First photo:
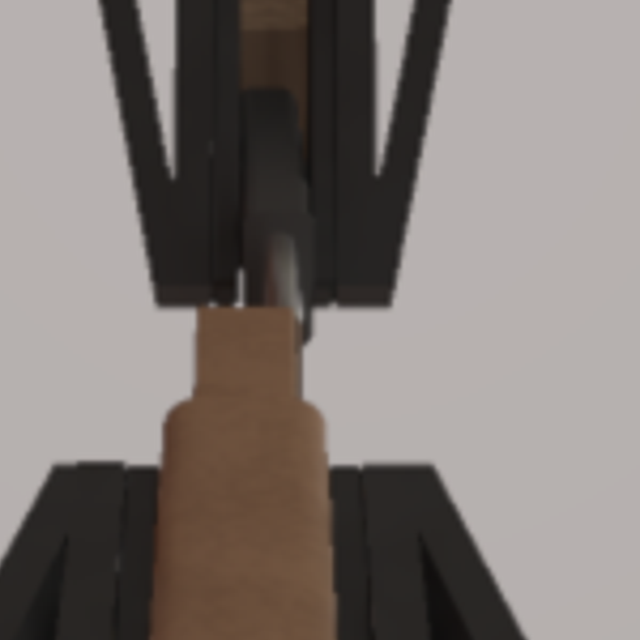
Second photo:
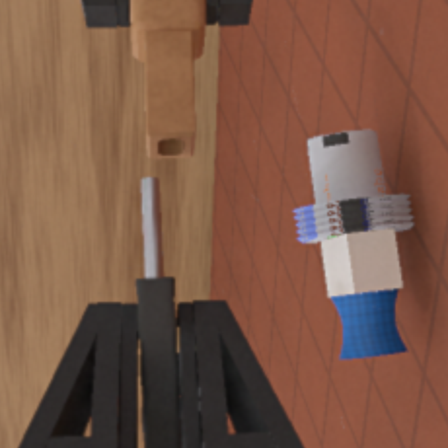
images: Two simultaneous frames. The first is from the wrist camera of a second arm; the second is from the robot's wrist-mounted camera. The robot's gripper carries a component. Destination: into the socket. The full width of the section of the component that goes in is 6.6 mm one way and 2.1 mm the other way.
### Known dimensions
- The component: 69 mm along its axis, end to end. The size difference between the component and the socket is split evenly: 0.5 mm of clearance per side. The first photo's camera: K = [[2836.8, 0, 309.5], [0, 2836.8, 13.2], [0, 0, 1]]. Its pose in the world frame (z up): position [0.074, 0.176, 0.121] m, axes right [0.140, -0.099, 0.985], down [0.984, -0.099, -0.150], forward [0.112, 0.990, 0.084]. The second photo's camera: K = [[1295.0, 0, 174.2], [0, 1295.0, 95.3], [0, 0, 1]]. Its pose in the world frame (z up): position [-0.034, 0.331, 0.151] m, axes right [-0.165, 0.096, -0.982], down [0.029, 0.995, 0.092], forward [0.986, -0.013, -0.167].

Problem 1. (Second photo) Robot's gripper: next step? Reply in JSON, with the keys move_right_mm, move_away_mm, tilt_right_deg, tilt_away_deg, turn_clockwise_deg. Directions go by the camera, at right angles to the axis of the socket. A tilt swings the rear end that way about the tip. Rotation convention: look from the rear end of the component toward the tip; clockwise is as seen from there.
{"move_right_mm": 2.4, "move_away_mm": -0.9, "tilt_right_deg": -2, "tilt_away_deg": -3, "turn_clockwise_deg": 0}

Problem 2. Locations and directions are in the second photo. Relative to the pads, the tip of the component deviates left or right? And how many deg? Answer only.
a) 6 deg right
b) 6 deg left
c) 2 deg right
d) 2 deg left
d

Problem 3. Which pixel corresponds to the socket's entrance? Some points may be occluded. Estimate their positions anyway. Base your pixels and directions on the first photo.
[244, 381]

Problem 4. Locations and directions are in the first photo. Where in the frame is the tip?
[285, 361]

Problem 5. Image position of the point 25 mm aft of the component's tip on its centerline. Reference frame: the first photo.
[270, 195]

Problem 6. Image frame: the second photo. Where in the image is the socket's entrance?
[170, 147]

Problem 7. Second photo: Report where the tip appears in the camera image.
[150, 182]

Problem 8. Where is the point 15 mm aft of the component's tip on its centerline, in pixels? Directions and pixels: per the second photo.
[156, 315]

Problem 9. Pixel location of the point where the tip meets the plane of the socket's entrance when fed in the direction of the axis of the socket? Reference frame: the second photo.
[149, 150]

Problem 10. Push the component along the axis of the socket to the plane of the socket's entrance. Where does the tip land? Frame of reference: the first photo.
[286, 394]

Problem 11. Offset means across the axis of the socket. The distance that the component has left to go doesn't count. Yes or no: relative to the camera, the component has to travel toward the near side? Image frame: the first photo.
Yes

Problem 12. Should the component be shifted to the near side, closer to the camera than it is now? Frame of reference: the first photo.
Yes
